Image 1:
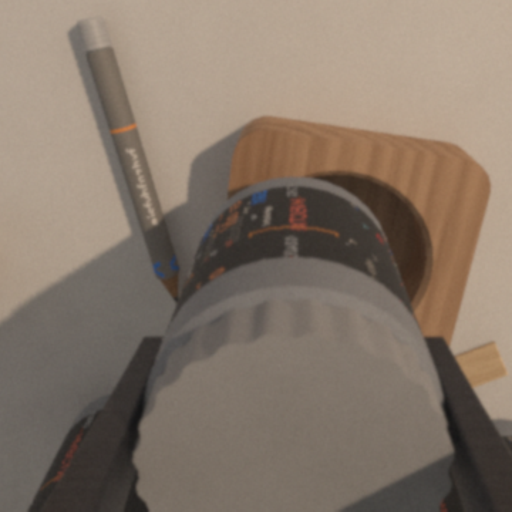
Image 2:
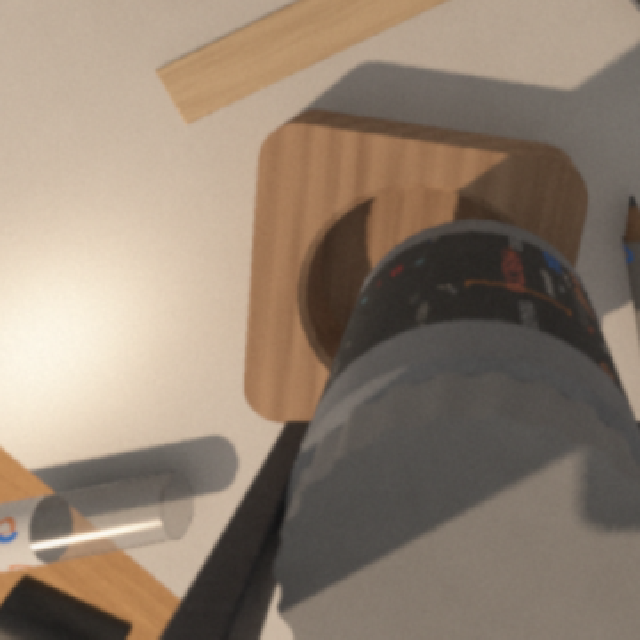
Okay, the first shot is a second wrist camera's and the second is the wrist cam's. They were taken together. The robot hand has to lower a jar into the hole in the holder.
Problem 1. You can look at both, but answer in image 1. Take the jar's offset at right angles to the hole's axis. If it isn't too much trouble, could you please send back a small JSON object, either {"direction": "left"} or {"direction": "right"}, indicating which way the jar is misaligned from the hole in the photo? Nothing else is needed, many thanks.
{"direction": "left"}
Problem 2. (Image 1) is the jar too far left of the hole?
yes
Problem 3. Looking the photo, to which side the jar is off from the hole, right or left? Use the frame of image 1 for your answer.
Left
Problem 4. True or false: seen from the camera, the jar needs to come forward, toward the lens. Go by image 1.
False
